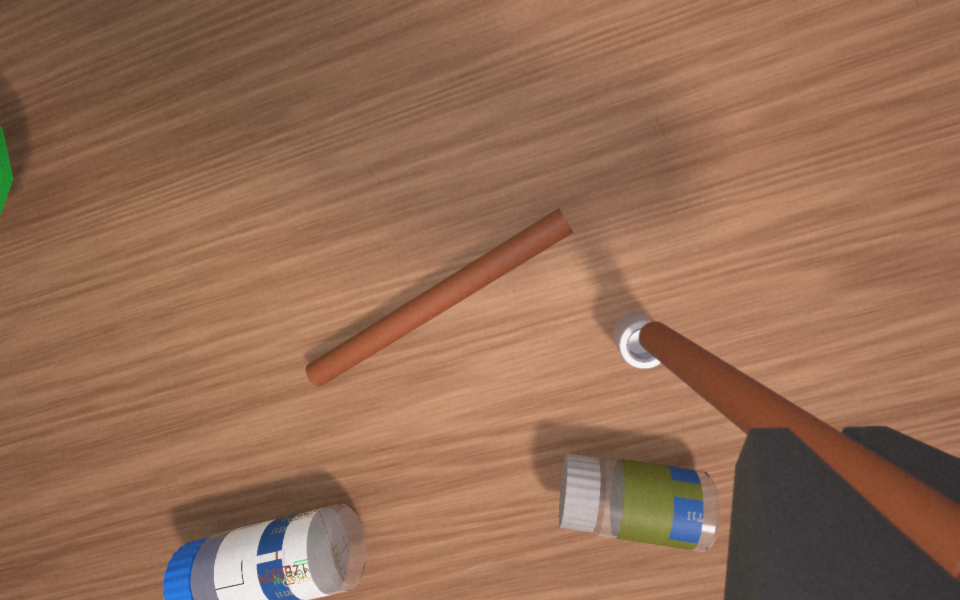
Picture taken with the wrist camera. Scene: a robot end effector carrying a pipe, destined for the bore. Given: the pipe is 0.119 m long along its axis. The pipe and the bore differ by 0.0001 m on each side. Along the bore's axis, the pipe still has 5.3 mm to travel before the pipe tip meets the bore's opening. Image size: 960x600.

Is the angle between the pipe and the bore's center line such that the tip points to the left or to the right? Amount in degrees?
left, 7 degrees

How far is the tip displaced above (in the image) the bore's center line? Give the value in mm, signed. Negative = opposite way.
4.3

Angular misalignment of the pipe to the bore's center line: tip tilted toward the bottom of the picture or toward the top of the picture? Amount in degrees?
up, 2 degrees

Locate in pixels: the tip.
(654, 336)

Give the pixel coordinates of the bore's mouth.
(644, 345)

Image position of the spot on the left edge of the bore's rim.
(628, 344)

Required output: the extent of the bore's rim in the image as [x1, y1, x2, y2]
[628, 330, 660, 360]

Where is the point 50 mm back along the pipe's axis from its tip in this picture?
(721, 385)

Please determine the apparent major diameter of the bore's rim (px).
32 px

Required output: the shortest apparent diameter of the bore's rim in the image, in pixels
30 px

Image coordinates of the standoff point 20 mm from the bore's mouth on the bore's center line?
(656, 359)

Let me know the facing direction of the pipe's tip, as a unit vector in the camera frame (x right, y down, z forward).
[-0.01, -0.19, 0.98]

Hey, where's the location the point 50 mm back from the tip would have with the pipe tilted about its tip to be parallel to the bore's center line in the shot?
(695, 378)

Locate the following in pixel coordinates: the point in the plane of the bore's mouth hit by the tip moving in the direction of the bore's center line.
(650, 333)

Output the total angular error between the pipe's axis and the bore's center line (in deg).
8 degrees
